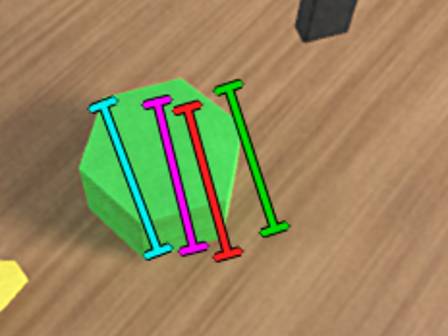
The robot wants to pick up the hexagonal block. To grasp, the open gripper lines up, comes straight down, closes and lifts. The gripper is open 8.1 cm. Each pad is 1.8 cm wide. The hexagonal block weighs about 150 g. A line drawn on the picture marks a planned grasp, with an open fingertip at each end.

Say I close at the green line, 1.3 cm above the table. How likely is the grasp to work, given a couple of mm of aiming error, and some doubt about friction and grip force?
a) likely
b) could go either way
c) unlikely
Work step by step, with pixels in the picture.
Open fingertips: (228, 87) and (274, 229)
Way in: clear.
The fingers overlap it by 2.9 cm from their tips.
They only catch its edge, so the first finger pushes it aside.
Answer: c
